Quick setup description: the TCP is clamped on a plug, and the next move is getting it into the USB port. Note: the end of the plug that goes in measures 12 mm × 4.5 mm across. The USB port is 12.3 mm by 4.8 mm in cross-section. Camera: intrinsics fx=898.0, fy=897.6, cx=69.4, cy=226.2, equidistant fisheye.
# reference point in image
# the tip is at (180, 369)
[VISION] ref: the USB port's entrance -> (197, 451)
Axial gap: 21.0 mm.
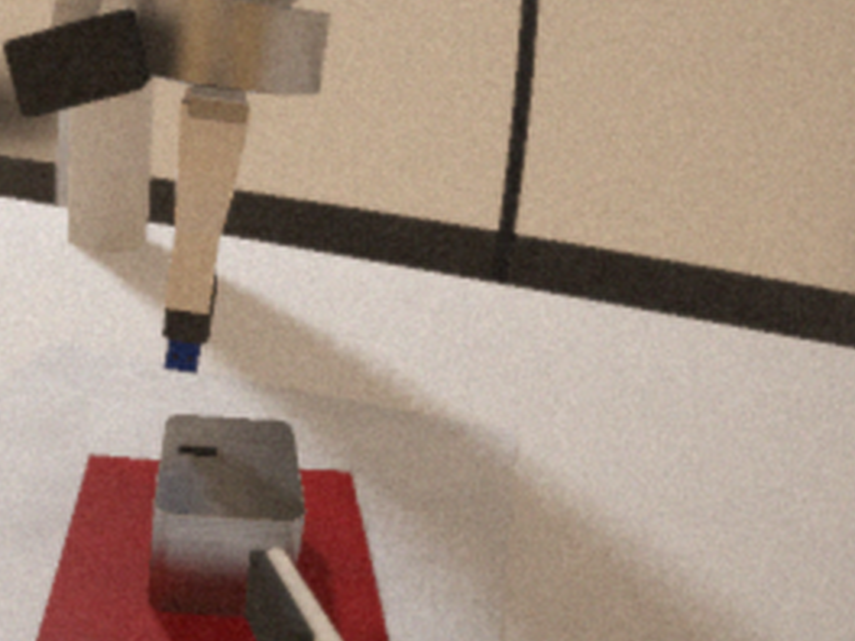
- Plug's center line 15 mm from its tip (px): (186, 330)
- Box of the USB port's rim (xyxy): [178, 446, 215, 455]
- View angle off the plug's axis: 66 degrees
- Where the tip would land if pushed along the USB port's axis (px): (176, 421)
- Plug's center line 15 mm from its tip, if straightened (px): (182, 330)
